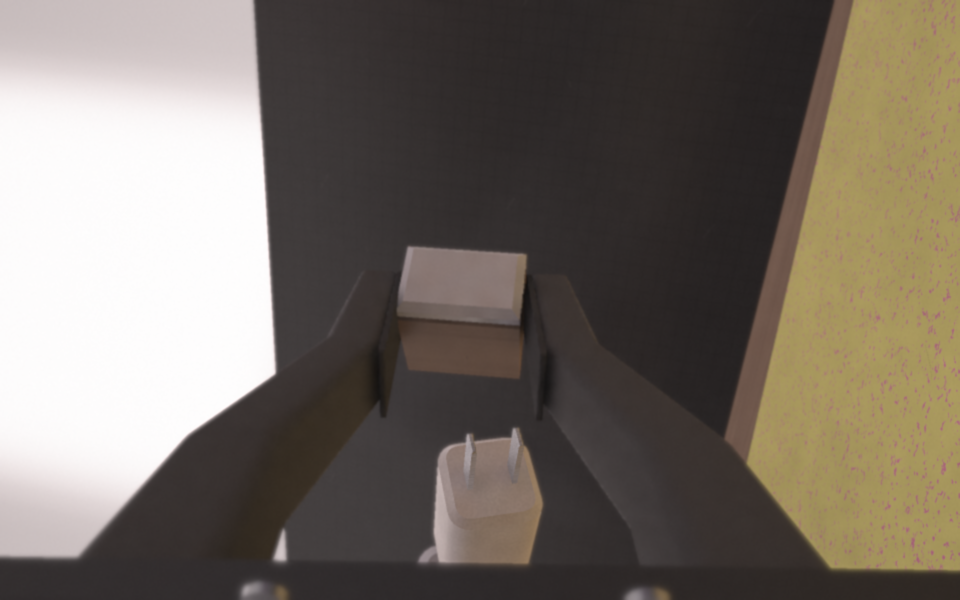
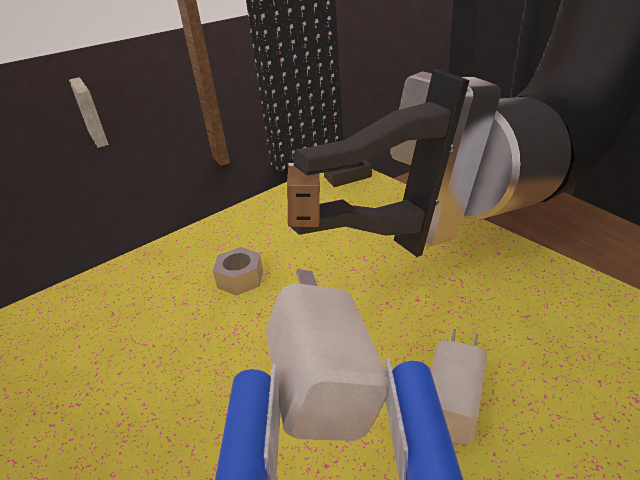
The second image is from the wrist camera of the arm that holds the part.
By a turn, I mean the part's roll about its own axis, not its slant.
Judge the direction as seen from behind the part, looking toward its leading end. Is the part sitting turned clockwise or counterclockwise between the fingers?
clockwise

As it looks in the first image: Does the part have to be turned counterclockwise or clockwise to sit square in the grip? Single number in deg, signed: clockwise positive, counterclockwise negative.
21.1

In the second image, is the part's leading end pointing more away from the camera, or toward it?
away

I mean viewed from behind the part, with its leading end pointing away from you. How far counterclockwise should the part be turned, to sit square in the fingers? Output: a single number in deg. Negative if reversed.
21.1
